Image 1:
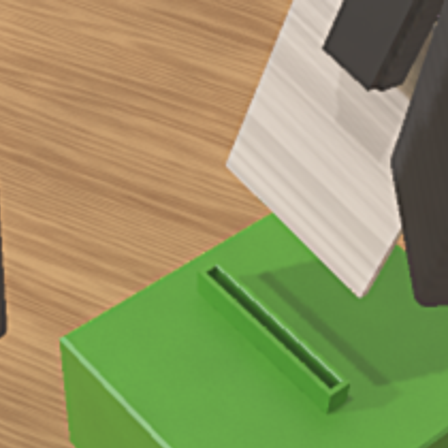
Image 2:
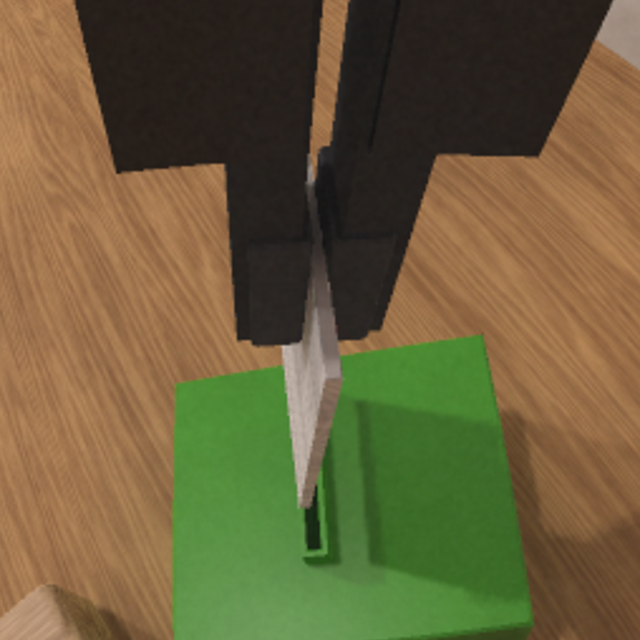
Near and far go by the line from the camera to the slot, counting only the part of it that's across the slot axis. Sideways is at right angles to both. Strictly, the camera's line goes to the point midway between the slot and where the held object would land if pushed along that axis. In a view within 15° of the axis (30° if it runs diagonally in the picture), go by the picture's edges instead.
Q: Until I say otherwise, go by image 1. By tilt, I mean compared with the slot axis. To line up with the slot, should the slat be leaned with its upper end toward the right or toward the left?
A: Its upper end should be leaned toward the left.

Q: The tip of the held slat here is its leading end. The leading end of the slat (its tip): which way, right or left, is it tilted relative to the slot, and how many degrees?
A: Left, 15.1°

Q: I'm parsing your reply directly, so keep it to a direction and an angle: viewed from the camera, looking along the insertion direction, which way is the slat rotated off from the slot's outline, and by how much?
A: counterclockwise 2.4°

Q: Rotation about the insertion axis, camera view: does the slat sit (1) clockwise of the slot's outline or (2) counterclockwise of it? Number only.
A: 2

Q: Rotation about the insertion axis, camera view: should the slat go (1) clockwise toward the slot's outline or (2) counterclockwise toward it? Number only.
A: 1

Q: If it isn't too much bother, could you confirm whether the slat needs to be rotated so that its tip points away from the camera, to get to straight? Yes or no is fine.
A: Yes

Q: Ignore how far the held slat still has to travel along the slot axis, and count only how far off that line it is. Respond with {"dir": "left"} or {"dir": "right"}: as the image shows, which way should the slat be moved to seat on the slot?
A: {"dir": "left"}

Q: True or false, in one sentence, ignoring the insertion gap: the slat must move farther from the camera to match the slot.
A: False, it must not move farther from the camera.

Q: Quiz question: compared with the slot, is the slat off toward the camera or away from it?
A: Away from it
